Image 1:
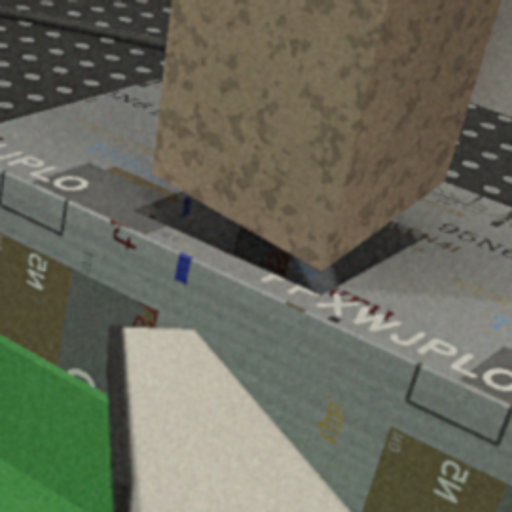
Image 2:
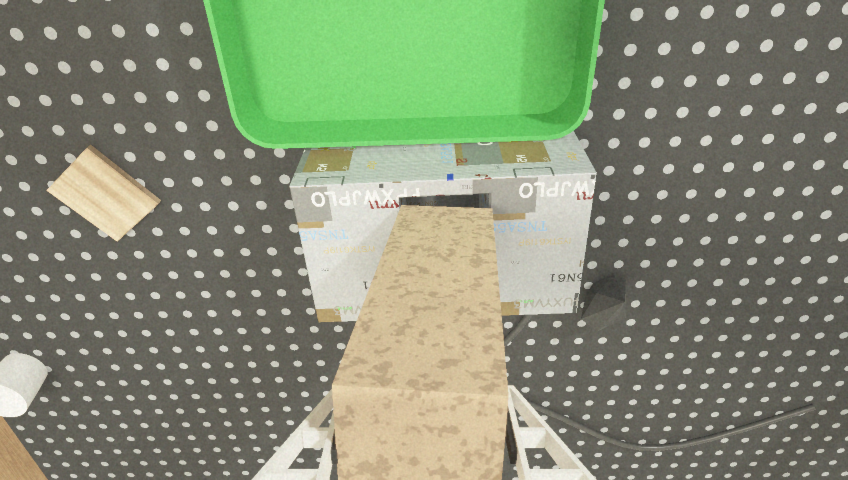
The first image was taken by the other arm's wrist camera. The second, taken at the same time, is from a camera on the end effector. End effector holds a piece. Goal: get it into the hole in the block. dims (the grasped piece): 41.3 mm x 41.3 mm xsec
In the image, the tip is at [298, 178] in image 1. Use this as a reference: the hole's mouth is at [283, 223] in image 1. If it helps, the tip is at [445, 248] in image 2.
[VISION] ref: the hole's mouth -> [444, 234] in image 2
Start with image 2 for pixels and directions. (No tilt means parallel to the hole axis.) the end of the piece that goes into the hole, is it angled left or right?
right

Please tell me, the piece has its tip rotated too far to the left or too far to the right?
Too far to the right.

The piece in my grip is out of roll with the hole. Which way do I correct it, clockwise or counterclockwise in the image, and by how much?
Counterclockwise, by 2.9°.

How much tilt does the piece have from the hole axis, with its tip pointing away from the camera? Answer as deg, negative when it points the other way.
12.5

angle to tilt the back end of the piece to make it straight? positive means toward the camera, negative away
-12.5°

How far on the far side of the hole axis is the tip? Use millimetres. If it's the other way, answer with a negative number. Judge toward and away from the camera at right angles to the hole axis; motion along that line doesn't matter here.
1.7

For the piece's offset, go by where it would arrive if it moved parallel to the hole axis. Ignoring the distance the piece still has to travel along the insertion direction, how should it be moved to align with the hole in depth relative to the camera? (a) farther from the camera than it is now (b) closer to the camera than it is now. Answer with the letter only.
b

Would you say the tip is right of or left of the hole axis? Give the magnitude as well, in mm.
Left, 0.1 mm

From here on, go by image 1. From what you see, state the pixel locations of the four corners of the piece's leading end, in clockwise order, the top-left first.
[151, 173], [279, 98], [444, 182], [321, 271]

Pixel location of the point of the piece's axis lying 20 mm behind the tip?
[318, 88]

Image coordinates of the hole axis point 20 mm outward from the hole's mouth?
[306, 128]

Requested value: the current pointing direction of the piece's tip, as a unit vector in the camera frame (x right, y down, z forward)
[-0.04, 0.68, 0.73]

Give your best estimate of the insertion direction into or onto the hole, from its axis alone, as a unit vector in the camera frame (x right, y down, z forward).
[-0.13, 0.82, 0.56]

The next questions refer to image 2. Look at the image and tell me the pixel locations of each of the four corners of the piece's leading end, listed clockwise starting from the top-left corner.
[401, 205], [492, 208], [487, 289], [401, 285]

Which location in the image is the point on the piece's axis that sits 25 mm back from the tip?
[442, 271]

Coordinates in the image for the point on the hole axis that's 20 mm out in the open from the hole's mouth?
[446, 259]

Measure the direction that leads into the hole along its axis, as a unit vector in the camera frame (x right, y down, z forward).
[0.00, -0.57, 0.82]

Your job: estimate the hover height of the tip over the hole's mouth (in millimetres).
9.4 mm

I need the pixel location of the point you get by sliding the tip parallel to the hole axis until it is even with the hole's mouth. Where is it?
[444, 237]

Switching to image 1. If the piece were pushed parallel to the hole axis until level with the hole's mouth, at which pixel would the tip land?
[287, 221]

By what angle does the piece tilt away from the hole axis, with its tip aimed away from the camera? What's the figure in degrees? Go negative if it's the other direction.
13.1
